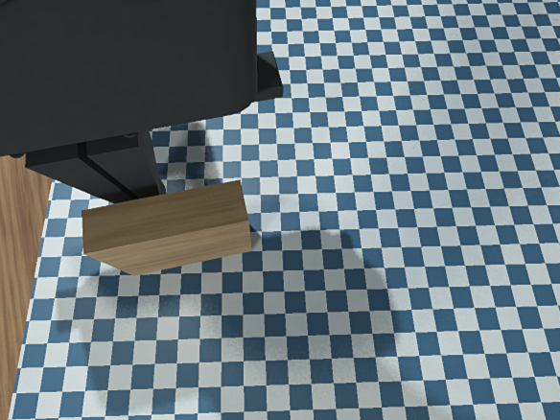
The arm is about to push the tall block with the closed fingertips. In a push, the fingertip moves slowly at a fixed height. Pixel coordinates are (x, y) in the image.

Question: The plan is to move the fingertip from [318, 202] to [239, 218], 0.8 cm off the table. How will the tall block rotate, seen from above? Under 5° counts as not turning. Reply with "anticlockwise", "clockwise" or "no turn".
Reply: no turn
